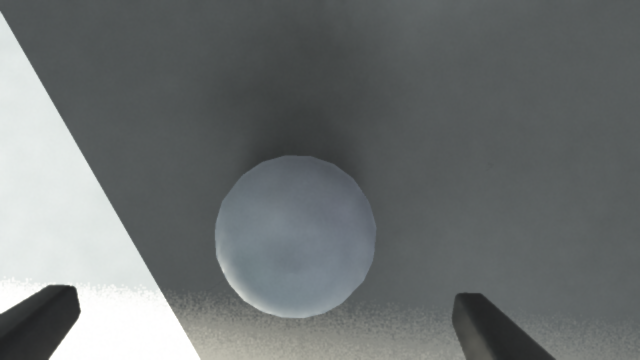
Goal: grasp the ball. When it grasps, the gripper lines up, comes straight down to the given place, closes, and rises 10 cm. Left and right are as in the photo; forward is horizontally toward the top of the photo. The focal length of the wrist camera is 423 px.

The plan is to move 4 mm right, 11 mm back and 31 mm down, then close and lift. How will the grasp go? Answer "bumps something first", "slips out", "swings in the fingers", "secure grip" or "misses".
slips out
